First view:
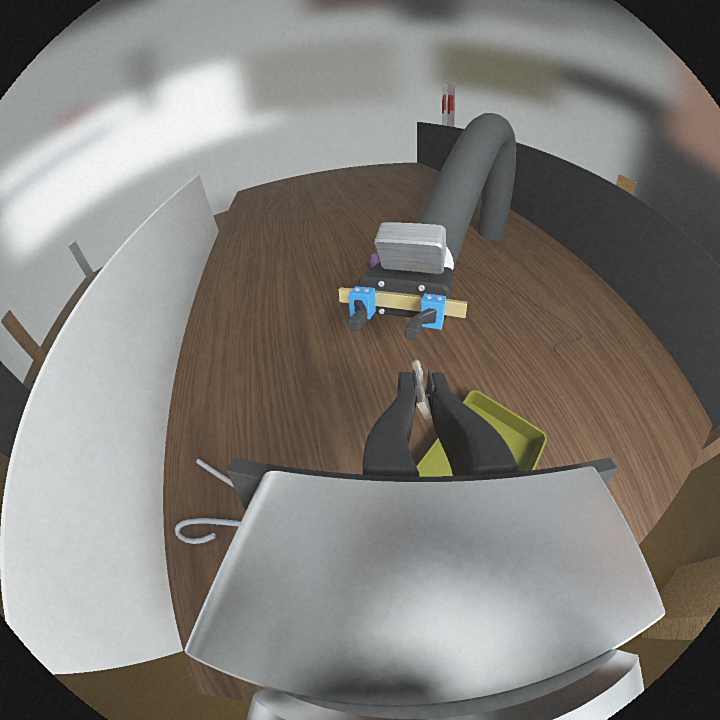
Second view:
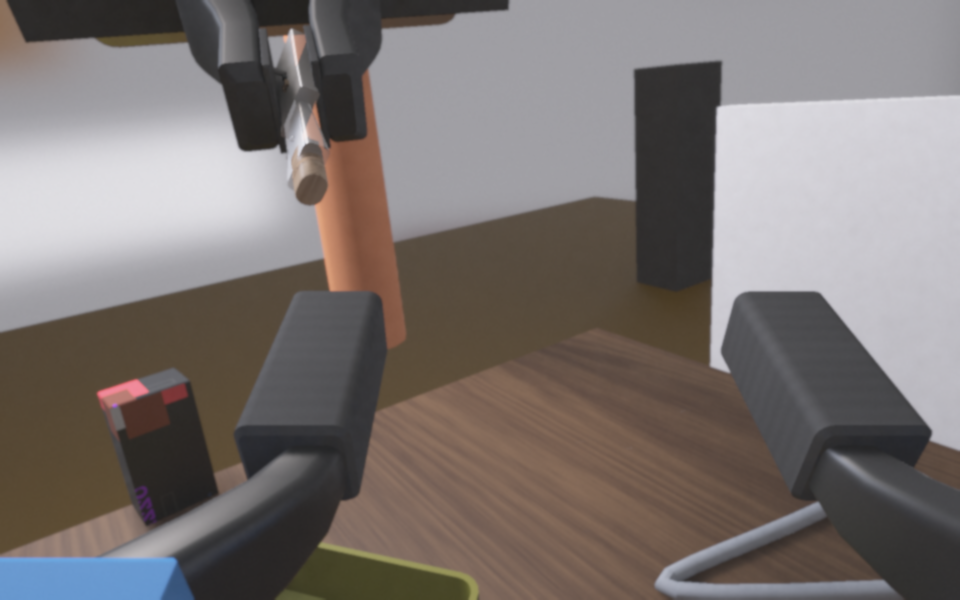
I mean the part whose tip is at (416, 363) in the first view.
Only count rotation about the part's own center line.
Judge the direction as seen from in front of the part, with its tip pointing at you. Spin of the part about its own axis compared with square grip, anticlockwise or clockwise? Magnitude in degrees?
29° clockwise
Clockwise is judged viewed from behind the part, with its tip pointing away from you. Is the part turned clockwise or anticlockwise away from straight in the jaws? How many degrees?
29° anticlockwise
